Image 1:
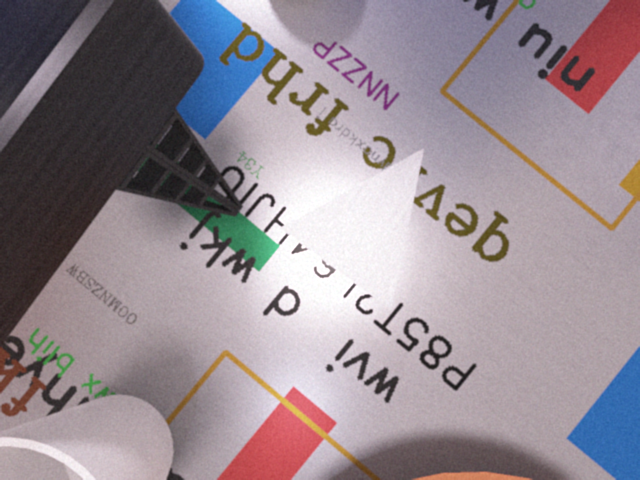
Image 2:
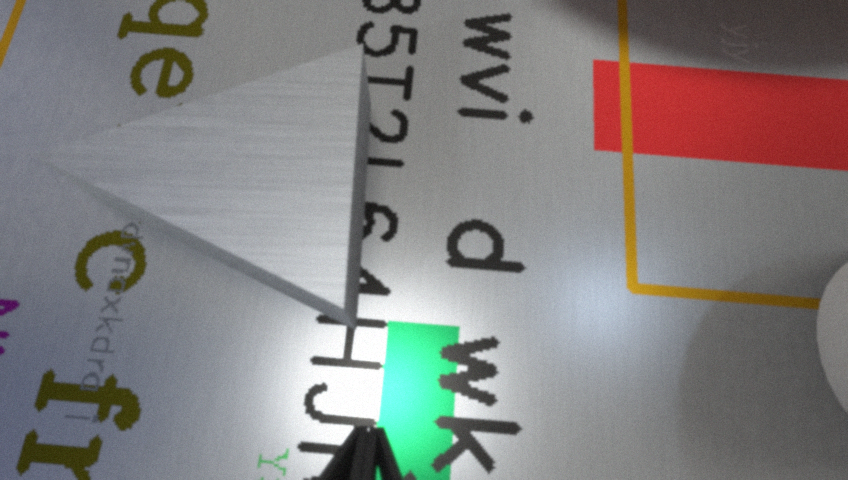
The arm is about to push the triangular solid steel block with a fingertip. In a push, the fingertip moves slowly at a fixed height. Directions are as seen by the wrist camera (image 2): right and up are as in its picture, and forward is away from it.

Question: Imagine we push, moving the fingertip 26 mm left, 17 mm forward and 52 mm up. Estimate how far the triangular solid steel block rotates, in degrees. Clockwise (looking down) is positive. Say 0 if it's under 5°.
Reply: -22

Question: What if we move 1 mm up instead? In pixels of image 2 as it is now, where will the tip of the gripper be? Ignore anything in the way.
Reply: (369, 439)
